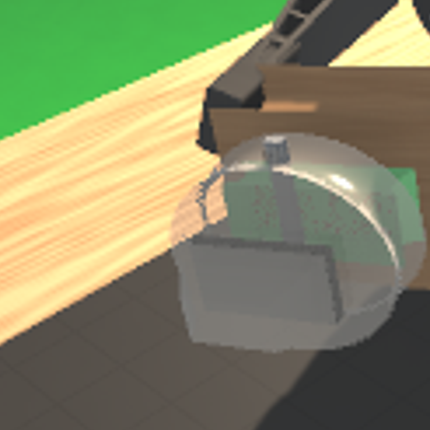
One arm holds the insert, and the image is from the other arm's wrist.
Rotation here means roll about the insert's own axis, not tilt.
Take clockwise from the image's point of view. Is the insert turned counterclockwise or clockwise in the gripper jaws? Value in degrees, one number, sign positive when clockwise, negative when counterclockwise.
-23
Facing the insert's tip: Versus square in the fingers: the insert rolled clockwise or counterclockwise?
Counterclockwise
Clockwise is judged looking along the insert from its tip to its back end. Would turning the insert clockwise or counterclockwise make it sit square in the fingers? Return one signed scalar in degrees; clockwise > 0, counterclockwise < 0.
23
